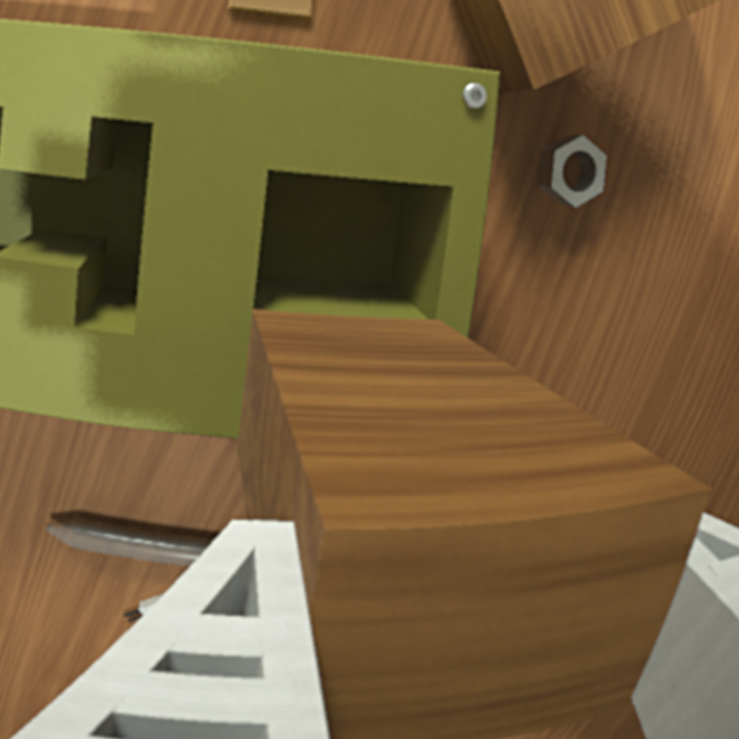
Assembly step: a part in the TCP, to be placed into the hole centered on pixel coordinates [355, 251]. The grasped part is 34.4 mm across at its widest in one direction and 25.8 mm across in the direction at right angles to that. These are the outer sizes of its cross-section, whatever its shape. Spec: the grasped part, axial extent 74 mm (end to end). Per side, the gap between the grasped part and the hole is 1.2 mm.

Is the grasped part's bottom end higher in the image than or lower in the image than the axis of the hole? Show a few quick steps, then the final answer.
Leading end at (339, 384), hole at (355, 251)
Gap along the axis ≈ 11.6 mm
Pushed straight in, it lands at (329, 362)
Its miss has a component of 110.9 px toward the bottom of the picture
Scale that way ≈ 4.92 px/mm
Offset = 110.9 / 4.92 = 22.5 mm
Final answer: lower

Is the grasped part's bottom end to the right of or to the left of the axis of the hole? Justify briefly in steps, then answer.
Leading end at (339, 384), hole at (355, 251)
Gap along the axis ≈ 11.6 mm
Pushed straight in, it lands at (329, 362)
Its miss has a component of 22.6 px left
Scale that way ≈ 5.06 px/mm
Offset = 22.6 / 5.06 = 4.5 mm
Final answer: left

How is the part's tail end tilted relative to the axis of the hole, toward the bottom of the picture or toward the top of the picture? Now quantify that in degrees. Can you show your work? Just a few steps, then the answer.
Leading end at (339, 384)
50 mm back along its center line: (423, 516)
If it were straight, that would be at (415, 538)
The difference has a component of 21.4 px toward the top of the picture
At about 7.03 px/mm, that's 21.4 / 7.03 = 3.0 mm
Its tail end leans asin(3.0 / 50) = 3° that way, so its leading end points toward the bottom of the picture
Final answer: up, 3°

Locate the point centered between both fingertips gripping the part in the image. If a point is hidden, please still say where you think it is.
(459, 560)

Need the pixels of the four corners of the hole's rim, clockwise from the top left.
(267, 169), (453, 185), (434, 325), (251, 314)

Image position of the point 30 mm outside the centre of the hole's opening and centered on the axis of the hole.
(396, 287)
